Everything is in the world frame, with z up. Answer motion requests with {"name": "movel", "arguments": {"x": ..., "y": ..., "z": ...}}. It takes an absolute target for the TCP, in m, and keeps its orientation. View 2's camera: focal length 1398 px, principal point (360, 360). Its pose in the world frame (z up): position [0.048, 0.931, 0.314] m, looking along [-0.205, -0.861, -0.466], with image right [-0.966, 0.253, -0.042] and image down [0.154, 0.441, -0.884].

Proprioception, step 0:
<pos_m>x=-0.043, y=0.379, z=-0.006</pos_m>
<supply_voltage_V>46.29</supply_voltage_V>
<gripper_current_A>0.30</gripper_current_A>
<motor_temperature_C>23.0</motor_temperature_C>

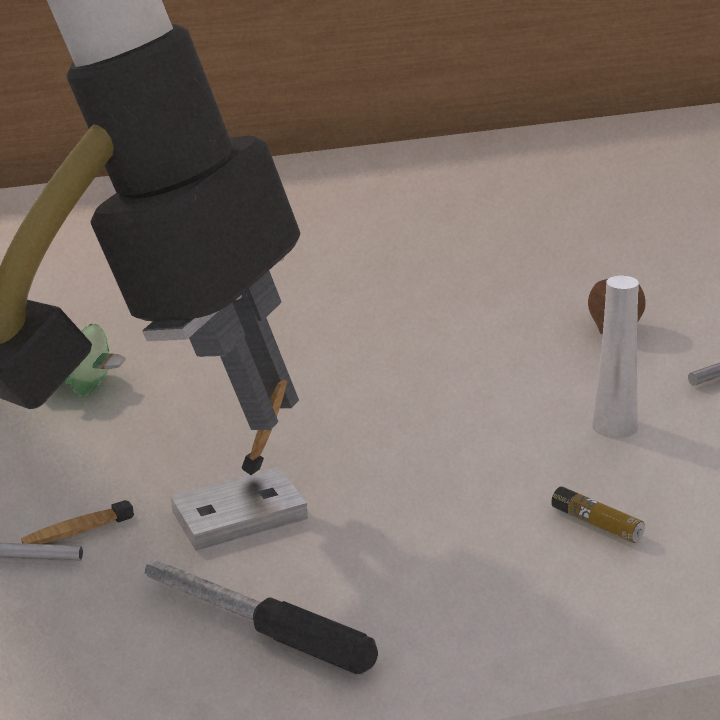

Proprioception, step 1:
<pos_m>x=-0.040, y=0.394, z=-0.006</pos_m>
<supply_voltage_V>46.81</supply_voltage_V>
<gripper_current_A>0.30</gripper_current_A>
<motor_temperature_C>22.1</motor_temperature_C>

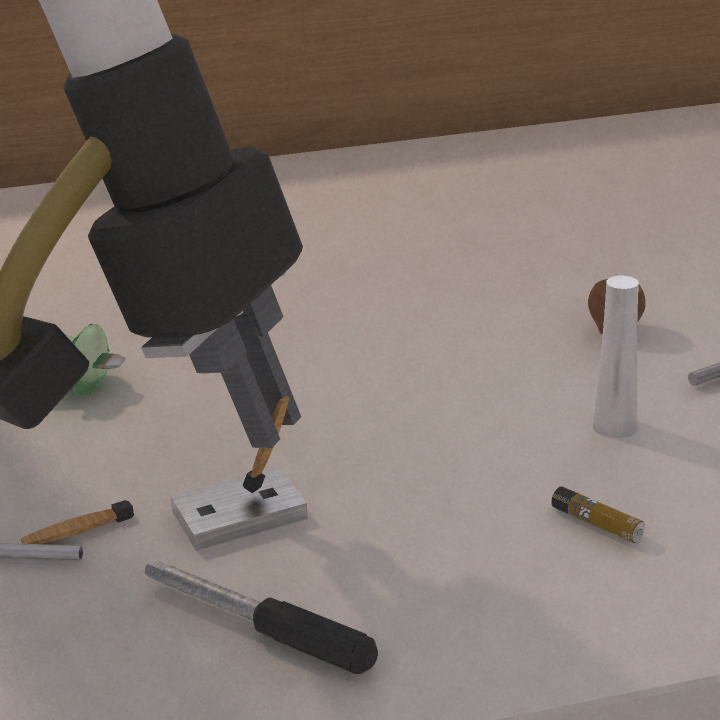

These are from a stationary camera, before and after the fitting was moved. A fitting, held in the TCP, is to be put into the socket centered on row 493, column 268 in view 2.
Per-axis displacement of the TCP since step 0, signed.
x=0.003, y=0.015, z=0.000
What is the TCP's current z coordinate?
-0.006
